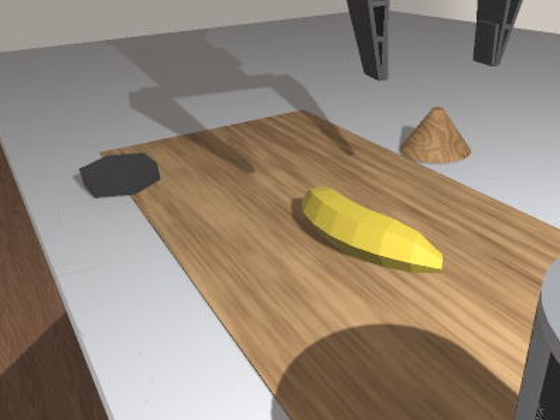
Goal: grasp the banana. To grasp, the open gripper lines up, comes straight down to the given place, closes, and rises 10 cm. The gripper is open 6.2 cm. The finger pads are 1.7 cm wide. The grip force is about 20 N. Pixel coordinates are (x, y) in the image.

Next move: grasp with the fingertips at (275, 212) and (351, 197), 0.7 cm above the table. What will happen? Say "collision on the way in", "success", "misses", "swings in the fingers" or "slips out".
success
